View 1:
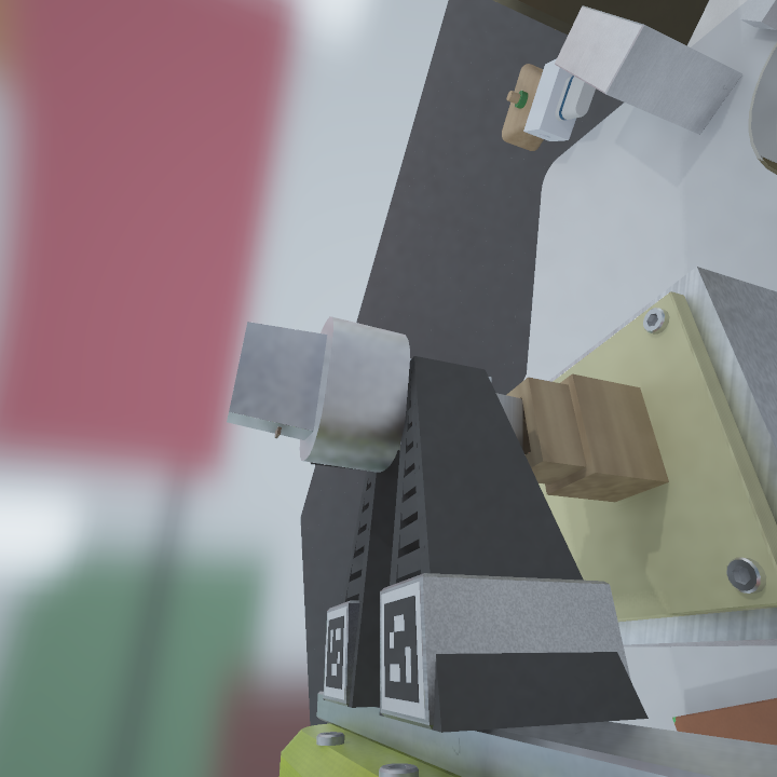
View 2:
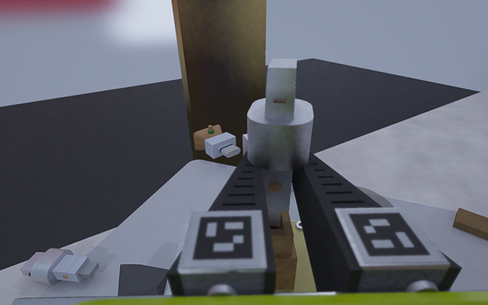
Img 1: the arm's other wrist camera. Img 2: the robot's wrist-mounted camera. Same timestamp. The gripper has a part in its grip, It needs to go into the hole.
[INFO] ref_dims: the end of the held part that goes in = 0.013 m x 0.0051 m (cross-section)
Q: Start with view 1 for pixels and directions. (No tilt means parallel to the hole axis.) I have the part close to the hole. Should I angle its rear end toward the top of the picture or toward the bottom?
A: Bottom
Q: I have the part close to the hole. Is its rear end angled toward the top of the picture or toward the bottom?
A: Top
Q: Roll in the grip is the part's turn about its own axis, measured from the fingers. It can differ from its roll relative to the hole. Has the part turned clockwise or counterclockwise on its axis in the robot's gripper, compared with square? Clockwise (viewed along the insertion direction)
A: Clockwise
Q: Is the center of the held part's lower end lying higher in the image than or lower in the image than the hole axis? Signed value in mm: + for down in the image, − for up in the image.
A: 0
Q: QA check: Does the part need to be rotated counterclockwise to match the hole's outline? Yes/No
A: Yes
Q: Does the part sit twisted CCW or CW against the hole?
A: It sits twisted 10.8° CW.
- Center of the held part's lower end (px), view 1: [516, 427]
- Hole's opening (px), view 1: [518, 428]
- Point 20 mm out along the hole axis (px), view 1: [442, 416]
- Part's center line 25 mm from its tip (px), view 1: [420, 408]
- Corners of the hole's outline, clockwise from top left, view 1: [508, 408], [521, 398], [530, 450], [516, 459]
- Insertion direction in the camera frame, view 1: [0.94, 0.16, 0.31]
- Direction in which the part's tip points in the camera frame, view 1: [0.93, 0.19, 0.30]
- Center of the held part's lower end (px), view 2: [274, 216]
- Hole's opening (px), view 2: [274, 217]
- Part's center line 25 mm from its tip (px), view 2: [277, 167]
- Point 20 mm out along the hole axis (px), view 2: [276, 180]
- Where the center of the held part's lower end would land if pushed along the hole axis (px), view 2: [274, 217]
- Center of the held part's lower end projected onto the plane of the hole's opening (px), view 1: [518, 428]
